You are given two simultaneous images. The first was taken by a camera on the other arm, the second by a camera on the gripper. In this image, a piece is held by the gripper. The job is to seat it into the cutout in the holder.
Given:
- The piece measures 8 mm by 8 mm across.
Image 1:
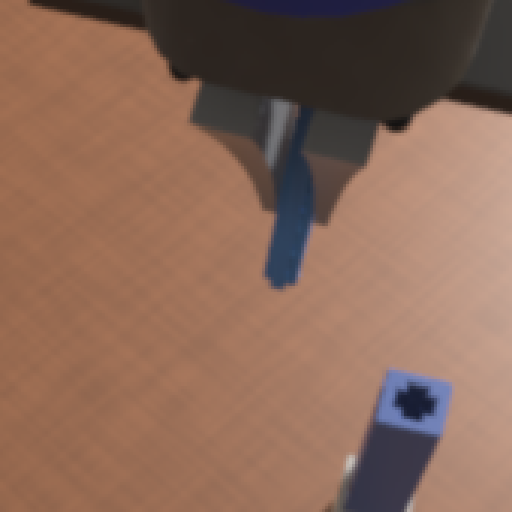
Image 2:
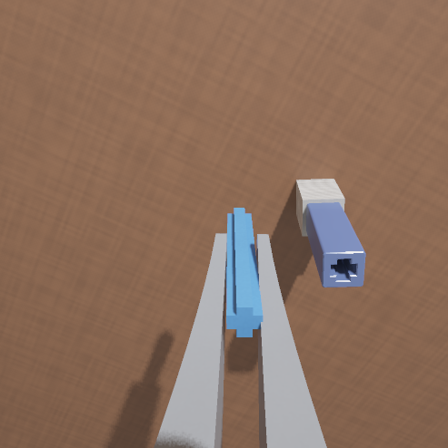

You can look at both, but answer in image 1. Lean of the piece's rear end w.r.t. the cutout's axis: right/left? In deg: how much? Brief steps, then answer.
Tip at (280, 276)
30 mm back along its center line: (303, 179)
If it were straight, that would be at (298, 181)
The difference has a component of 4.6 px right
At about 4.78 px/mm, that's 4.6 / 4.78 = 1.0 mm
Its rear end leans asin(1.0 / 30) = 2° that way, so its tip points left
Final answer: 2° right

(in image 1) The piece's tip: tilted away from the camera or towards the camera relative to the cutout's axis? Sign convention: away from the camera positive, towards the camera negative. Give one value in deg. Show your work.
If it were straight, the piece would be seen about 40° from end-on
It's seen about 42° from end-on
Its rear end leans 42 - 40 = 2° away from the camera, so its tip points towards the camera
Final answer: -2

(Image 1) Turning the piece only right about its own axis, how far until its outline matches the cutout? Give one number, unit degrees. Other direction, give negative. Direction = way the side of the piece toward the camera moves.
3

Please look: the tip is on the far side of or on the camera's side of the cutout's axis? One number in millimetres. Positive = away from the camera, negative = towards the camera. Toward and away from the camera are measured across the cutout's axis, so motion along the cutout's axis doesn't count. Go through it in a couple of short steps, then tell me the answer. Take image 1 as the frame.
Image 1: tip at (280, 276), cutout at (414, 401)
Image 2: tip at (239, 218), cutout at (343, 270)
Let g be the gap along the axis, d the offset away from image 1's camera, and s the offset to the right in image 1
s ≈ -36.8 mm
In image 1 it looks 16.7 mm out along the axis: 0.59 g + 0.8 d + 0.1 s = 16.7
In image 2 it looks -26.7 mm out along the axis: 0.58 g - 0.76 d + 0.29 s = -26.7
Solving: g = 2.9 mm, d = 23.3 mm
Final answer: 23.3
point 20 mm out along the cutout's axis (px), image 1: (436, 347)
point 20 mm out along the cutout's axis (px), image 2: (357, 306)
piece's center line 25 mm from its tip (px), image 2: (241, 255)
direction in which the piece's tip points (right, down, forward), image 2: [0.01, -0.35, 0.94]
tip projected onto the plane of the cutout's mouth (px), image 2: (239, 214)
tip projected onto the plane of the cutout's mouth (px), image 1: (279, 284)
